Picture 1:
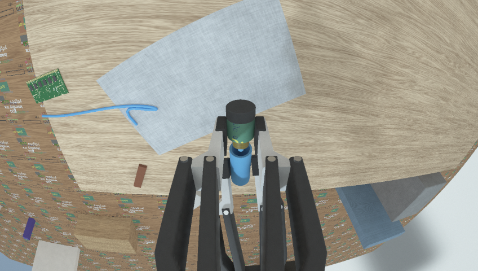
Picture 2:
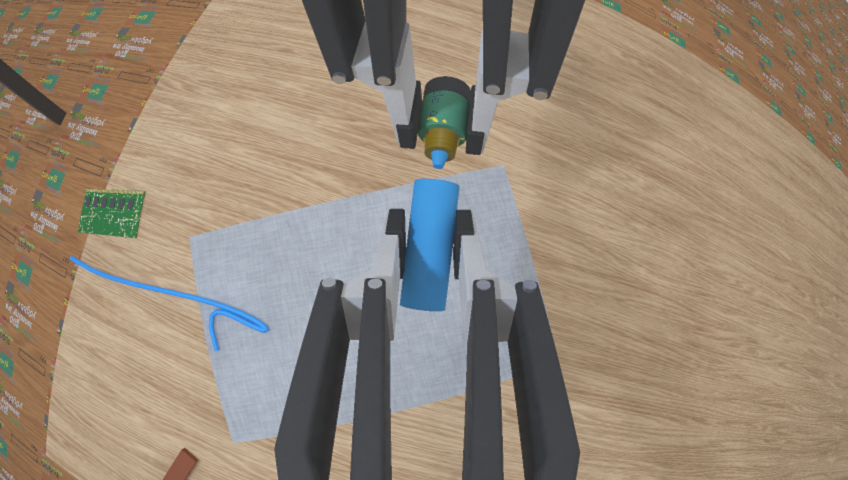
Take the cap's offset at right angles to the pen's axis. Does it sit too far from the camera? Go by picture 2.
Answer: Yes.
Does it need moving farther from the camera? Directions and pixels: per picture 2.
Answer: No.
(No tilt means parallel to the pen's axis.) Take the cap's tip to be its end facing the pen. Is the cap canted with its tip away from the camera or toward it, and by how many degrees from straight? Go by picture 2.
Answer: Tip toward the camera, 15°
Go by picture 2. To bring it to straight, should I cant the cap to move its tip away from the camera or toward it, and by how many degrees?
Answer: Tip away from the camera, 15°
